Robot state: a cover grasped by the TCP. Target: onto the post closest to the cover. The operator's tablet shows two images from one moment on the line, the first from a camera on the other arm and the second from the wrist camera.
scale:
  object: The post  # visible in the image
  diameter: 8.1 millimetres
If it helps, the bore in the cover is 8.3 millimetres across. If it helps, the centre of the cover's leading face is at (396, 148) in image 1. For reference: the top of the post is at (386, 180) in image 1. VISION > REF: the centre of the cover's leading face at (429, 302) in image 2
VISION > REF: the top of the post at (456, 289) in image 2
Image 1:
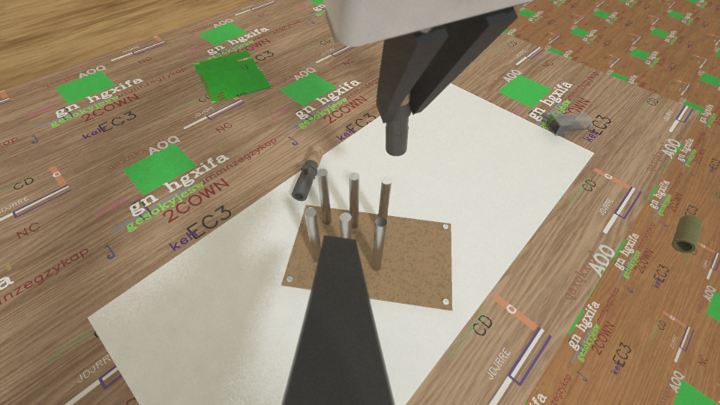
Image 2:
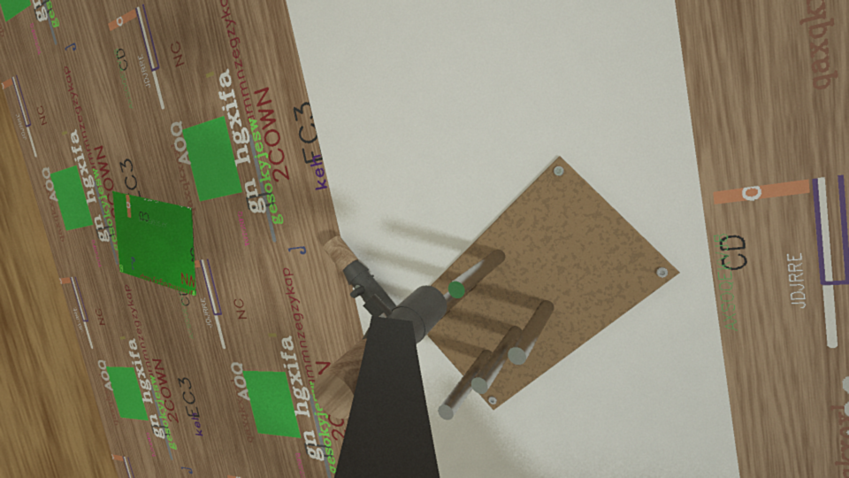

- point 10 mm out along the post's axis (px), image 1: (387, 171)
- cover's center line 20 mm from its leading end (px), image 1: (397, 127)
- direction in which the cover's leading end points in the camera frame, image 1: [0.06, 0.57, 0.82]
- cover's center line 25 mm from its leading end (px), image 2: (399, 332)
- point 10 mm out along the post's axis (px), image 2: (447, 296)
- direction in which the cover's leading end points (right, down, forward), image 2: [0.42, -0.29, 0.86]
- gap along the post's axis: 0.031 m
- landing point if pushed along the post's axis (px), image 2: (458, 280)
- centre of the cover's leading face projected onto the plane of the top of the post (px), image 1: (392, 178)

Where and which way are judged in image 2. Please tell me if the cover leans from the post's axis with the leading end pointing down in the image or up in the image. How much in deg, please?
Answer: 5.4 degrees up

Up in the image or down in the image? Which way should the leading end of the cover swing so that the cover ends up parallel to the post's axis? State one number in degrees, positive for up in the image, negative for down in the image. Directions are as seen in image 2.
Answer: -5.4

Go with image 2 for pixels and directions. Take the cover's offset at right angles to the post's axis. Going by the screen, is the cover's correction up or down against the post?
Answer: The correction is down on the screen.

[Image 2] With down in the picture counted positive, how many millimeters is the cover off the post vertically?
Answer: -4 mm
